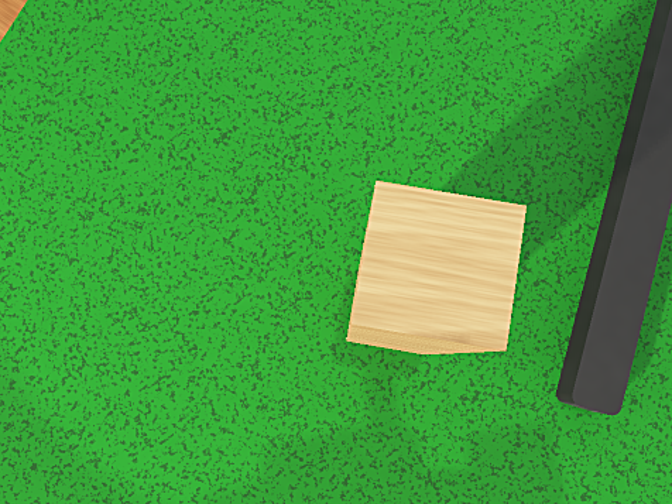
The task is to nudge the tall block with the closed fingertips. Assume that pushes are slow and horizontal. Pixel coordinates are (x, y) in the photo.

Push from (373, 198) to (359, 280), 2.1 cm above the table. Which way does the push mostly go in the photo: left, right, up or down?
down

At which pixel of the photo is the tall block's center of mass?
(407, 294)

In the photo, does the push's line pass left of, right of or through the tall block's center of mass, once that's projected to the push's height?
Left of it

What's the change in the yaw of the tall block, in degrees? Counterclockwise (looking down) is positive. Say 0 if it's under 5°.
29
